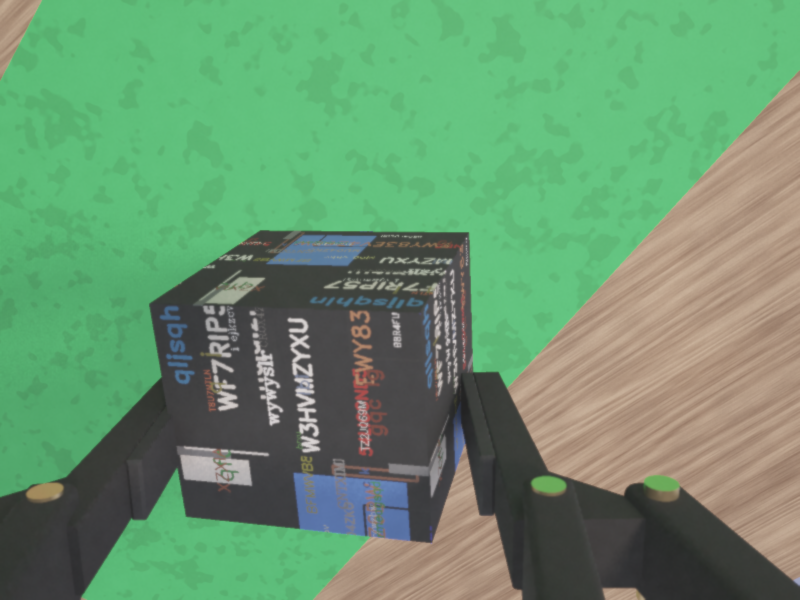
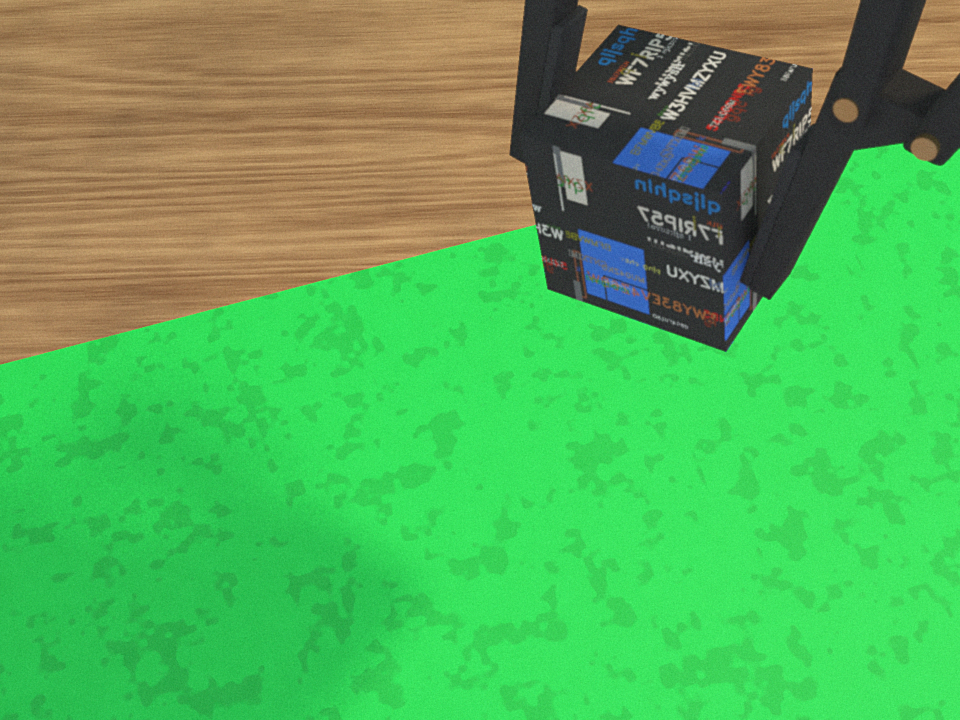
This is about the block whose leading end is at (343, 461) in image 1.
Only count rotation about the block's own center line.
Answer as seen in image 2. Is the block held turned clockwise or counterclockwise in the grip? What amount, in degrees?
14° counterclockwise

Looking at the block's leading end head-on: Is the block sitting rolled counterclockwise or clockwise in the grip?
Counterclockwise
